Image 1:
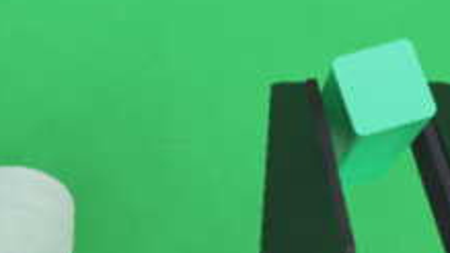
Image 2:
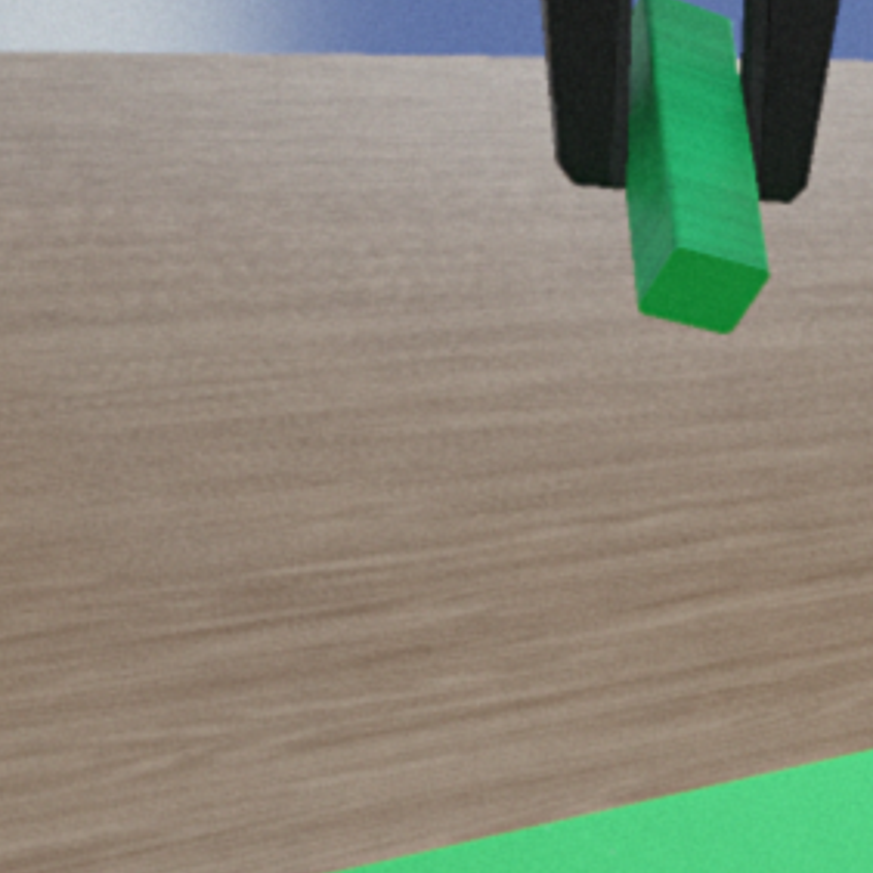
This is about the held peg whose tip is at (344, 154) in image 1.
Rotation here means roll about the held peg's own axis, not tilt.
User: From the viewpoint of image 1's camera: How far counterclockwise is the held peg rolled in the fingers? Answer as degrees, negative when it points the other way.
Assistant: 16
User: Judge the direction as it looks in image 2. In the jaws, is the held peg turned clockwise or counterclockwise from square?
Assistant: clockwise
